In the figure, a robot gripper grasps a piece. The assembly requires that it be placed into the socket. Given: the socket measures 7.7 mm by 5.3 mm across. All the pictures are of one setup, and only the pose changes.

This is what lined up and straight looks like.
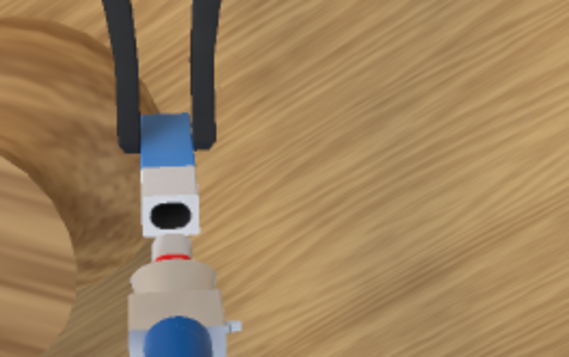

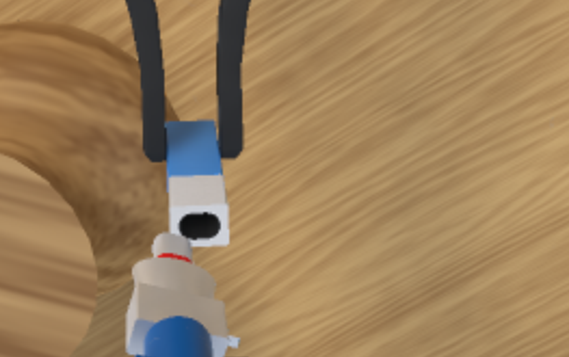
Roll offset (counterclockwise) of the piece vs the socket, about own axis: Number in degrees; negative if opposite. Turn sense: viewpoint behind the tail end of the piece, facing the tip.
-17.3
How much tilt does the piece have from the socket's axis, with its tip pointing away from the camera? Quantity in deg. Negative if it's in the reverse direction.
0.0

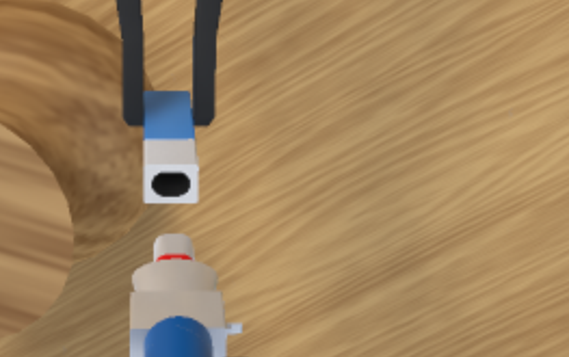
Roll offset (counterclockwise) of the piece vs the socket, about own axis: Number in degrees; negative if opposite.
0.0
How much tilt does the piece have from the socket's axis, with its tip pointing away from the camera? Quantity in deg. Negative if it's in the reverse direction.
0.0
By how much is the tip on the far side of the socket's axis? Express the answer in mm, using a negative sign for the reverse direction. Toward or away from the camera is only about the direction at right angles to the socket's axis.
-0.1

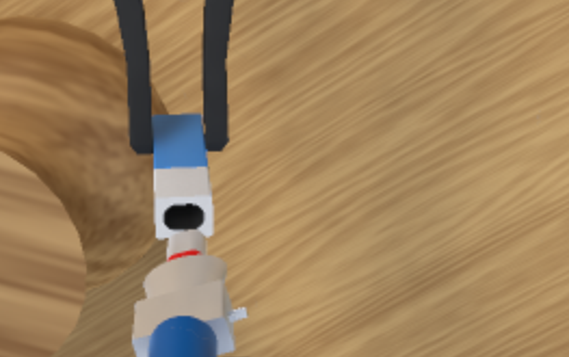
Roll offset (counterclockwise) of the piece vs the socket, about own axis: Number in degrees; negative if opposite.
14.8
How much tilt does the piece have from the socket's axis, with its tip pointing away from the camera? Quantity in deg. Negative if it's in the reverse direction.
-0.7
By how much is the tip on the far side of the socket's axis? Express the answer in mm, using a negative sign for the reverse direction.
0.0

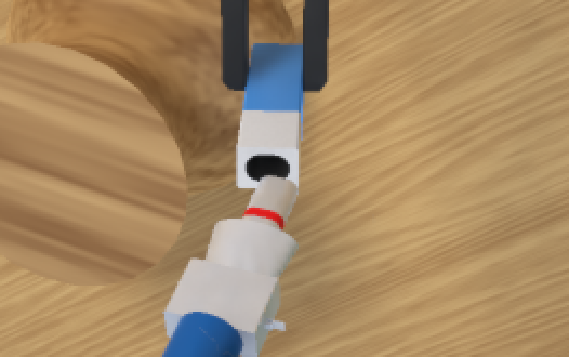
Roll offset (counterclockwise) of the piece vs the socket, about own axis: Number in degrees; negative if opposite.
-0.4
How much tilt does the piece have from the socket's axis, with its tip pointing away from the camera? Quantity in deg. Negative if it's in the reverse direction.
-14.6
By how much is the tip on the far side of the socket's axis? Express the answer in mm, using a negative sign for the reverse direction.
0.8

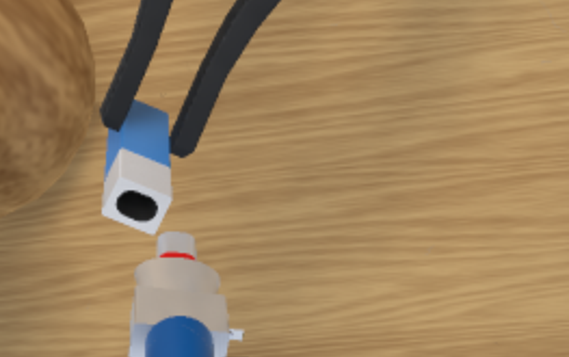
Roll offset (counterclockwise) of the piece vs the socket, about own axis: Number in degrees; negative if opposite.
16.6
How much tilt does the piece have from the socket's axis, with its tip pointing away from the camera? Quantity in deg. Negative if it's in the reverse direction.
-0.4
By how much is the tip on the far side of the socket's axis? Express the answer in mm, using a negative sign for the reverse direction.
3.5

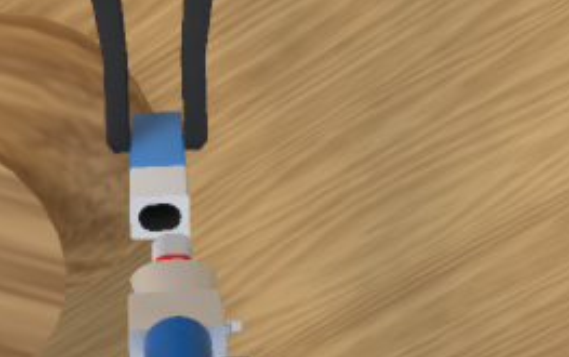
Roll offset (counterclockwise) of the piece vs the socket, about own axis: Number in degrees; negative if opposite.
0.1
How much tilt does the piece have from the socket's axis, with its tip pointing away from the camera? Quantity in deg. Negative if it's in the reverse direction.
0.0
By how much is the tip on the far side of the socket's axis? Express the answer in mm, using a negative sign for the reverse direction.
3.1

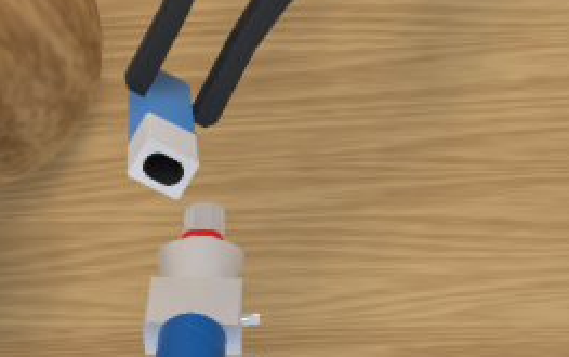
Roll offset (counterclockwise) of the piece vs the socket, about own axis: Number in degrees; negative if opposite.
30.8
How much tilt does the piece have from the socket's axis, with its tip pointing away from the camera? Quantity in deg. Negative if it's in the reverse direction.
-8.9
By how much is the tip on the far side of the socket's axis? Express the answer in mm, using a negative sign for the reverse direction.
5.0
